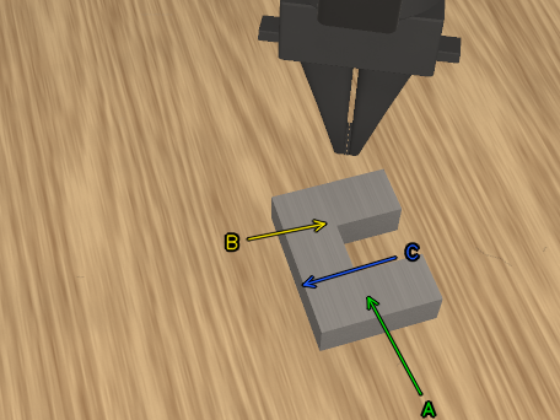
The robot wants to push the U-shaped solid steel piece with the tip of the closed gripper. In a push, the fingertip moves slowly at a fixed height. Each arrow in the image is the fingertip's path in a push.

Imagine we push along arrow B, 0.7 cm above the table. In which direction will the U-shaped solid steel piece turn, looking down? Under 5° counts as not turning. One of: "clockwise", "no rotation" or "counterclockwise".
clockwise
